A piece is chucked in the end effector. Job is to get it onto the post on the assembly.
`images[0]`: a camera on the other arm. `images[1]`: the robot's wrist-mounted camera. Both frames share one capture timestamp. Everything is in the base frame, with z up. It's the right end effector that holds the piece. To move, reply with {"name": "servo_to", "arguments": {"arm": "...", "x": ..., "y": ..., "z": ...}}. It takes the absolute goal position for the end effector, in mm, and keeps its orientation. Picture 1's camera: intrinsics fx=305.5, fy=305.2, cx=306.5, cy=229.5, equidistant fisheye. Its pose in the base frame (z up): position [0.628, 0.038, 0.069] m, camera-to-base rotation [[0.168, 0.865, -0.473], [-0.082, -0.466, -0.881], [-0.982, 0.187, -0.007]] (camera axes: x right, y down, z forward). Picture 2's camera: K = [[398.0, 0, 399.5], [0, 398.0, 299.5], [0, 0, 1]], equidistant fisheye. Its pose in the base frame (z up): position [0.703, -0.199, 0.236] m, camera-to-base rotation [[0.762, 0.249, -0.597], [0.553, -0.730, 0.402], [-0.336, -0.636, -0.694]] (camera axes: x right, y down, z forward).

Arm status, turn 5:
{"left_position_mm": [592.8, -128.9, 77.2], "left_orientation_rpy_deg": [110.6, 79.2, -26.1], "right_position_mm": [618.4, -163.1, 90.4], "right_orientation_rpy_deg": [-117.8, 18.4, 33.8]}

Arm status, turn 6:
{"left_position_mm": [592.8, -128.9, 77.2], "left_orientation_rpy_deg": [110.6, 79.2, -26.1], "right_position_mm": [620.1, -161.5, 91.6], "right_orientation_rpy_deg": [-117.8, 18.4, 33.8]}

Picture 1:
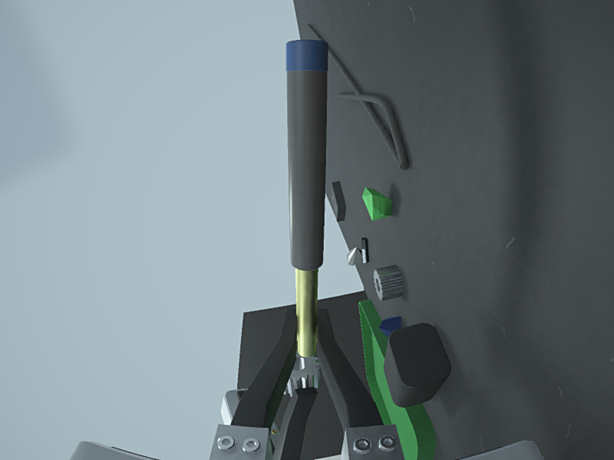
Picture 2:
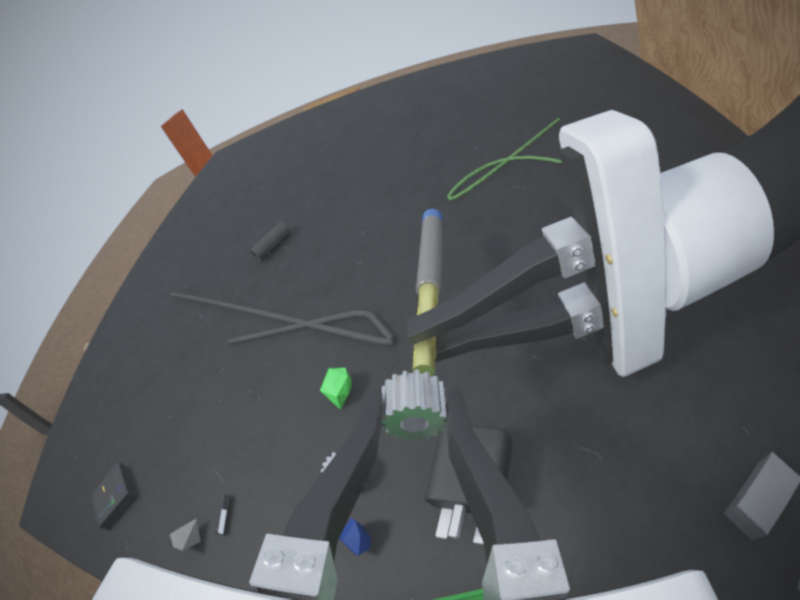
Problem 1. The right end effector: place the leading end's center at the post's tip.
{"name": "servo_to", "arguments": {"arm": "right", "x": 614.0, "y": -148.6, "z": 83.2}}
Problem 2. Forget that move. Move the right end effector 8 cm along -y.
{"name": "servo_to", "arguments": {"arm": "right", "x": 620.1, "y": -241.5, "z": 91.6}}
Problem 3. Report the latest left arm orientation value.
[110.6, 79.2, -26.1]
